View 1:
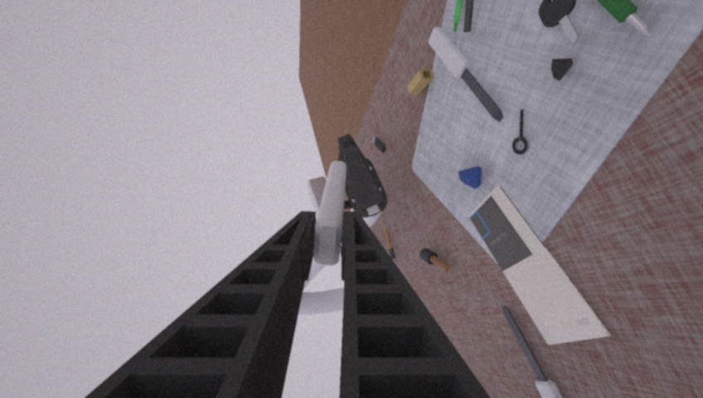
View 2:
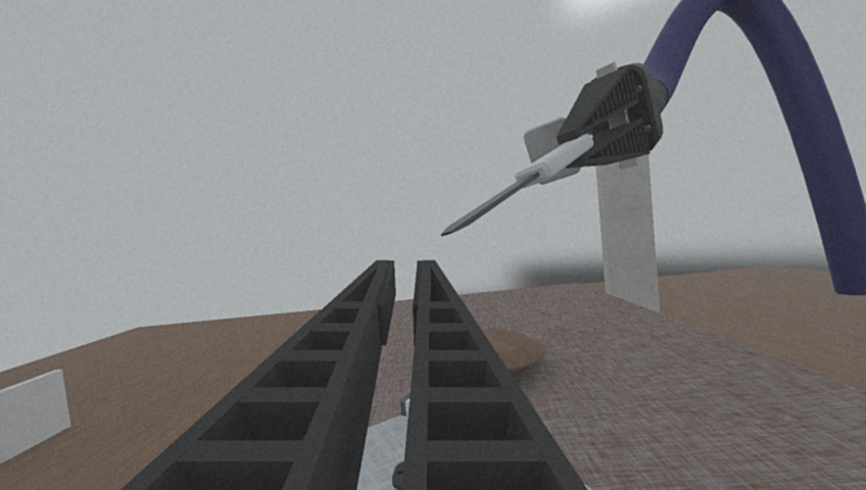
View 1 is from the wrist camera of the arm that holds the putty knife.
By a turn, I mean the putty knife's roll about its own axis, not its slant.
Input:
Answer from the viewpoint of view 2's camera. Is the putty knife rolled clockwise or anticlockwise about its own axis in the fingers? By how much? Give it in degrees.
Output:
Anticlockwise, 5.6°
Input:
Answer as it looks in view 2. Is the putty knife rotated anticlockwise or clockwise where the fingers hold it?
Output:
Anticlockwise
